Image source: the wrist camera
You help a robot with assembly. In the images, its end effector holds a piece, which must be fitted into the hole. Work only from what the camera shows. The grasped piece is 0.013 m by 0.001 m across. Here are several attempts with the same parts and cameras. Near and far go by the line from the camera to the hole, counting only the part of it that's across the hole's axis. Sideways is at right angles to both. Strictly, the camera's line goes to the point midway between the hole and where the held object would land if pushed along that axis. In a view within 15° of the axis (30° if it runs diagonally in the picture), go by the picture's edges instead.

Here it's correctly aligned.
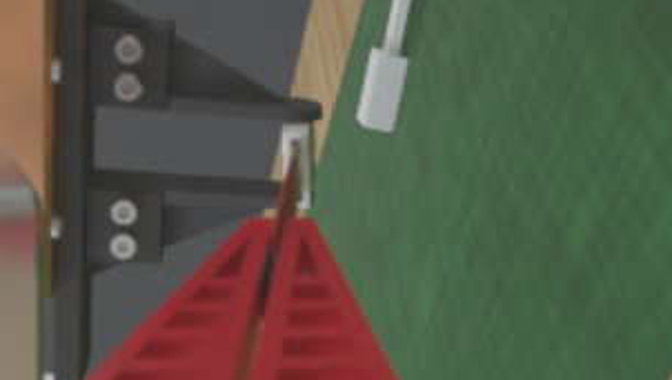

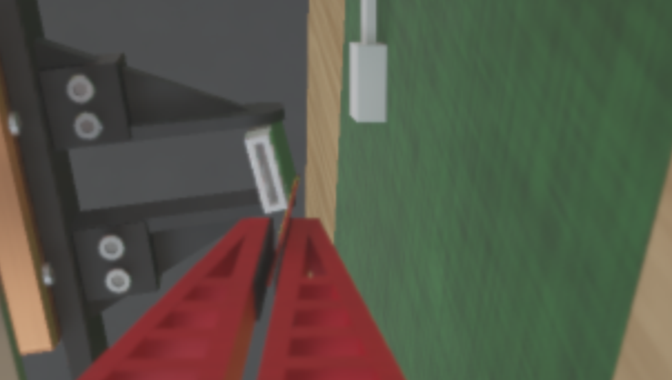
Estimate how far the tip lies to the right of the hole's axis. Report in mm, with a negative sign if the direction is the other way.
7
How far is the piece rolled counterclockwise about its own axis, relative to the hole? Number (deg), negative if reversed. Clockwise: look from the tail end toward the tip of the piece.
-29
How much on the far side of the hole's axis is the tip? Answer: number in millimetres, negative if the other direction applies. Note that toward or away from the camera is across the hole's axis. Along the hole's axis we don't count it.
5
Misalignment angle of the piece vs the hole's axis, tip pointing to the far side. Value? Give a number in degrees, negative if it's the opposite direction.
11
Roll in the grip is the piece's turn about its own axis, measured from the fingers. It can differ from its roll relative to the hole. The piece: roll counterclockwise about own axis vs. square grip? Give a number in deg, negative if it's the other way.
-17

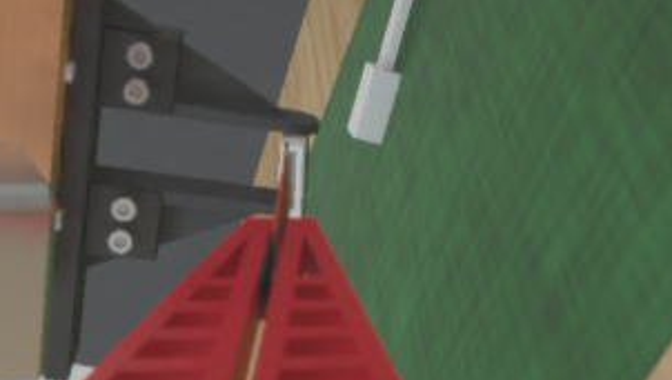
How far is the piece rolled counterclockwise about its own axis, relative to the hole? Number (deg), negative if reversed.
4
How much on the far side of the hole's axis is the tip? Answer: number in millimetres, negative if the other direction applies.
-6
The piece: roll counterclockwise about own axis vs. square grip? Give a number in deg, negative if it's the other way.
0

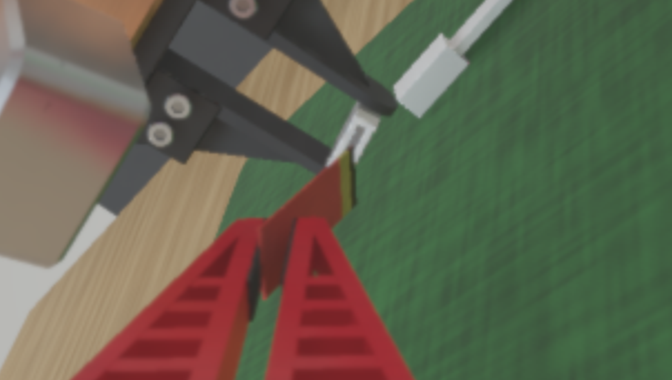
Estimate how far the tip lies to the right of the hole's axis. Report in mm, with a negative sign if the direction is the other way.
2
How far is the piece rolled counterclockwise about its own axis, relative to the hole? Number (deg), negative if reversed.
30
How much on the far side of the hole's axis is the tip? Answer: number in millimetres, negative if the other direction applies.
1
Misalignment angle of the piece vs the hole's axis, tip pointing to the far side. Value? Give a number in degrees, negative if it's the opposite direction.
2
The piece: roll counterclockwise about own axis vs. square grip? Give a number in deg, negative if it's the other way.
1

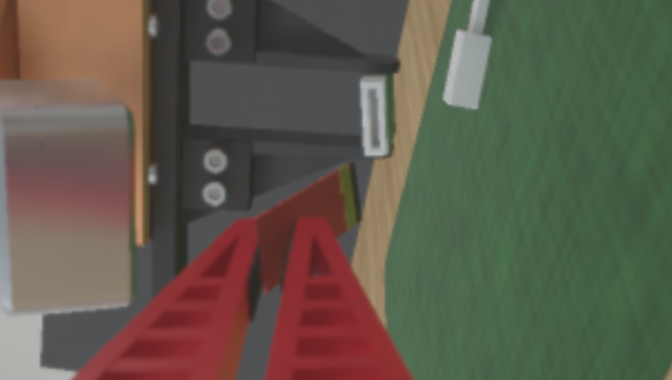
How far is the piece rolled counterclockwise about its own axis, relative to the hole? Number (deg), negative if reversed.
5
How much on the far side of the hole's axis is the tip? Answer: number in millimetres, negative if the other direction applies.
12
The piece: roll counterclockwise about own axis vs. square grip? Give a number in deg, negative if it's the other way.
7

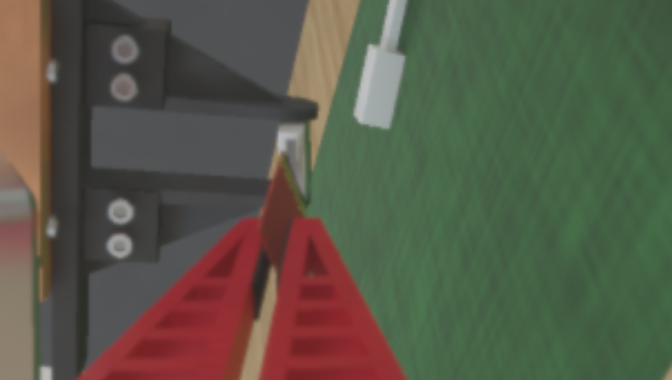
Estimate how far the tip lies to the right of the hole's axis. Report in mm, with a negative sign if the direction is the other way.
1
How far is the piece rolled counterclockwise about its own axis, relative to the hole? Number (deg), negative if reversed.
20
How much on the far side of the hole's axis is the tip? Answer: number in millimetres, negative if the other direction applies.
1
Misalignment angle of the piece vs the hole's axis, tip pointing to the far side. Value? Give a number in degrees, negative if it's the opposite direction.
3
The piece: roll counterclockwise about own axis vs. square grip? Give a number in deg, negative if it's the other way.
20

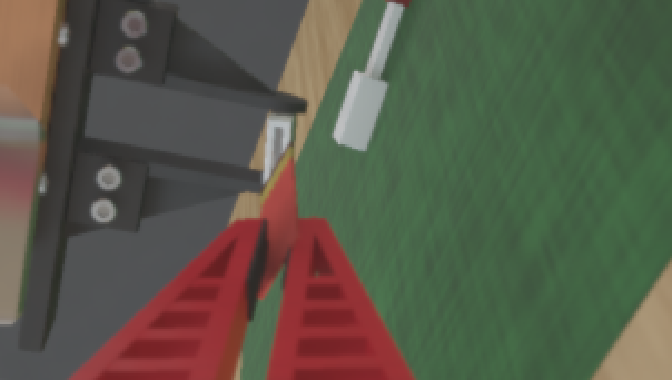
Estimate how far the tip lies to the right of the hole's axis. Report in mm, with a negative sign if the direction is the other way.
1
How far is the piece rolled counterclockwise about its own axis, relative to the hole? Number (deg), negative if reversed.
-25
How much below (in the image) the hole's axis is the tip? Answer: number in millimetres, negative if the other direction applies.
-1
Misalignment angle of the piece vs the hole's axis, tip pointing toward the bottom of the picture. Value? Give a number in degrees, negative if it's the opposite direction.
-5
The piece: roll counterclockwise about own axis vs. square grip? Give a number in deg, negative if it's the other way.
-32

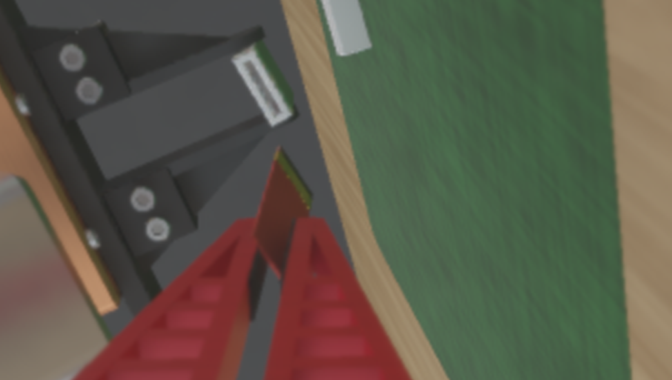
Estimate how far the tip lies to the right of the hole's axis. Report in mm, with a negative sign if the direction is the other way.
7
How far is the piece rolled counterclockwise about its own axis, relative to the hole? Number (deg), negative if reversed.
2
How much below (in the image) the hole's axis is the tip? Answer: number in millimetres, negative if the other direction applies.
14
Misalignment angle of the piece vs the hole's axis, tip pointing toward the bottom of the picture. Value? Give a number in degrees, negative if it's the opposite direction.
-2
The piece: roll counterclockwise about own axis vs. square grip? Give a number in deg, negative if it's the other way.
30
